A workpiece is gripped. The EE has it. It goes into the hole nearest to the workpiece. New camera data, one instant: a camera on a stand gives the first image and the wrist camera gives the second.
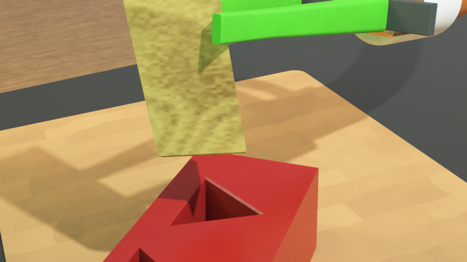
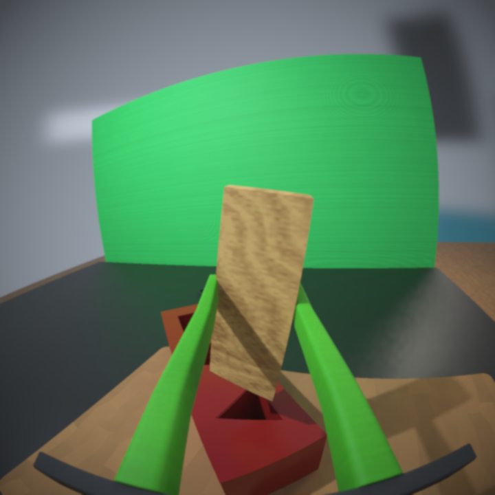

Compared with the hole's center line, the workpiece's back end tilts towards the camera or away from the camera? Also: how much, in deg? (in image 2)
towards, 1 degree
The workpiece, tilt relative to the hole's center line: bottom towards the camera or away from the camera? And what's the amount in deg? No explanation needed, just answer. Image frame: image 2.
away, 1 degree
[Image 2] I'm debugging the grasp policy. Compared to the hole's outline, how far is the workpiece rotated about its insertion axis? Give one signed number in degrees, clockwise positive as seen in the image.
25°
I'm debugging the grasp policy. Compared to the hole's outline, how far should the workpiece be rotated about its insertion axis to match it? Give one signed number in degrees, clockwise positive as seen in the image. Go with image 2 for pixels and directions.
-25°
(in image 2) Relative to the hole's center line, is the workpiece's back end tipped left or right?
right
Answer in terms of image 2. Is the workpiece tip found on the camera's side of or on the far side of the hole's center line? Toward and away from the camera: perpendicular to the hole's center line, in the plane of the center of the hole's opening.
camera's side
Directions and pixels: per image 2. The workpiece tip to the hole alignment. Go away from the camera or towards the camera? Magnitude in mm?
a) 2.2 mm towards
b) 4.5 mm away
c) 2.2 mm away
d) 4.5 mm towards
c
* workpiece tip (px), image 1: [210, 145]
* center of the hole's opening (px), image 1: [211, 204]
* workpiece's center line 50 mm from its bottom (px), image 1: [190, 42]
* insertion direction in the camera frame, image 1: [0.04, 0.88, 0.46]
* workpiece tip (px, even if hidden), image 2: [249, 376]
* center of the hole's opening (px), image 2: [251, 405]
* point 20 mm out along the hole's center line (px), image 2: [249, 386]
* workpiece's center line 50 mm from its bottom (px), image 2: [260, 307]
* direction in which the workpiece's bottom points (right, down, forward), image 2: [-0.11, 0.97, 0.23]
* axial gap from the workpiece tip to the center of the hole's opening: 31.6 mm
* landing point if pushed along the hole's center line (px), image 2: [253, 407]
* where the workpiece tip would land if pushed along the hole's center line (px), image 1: [213, 201]
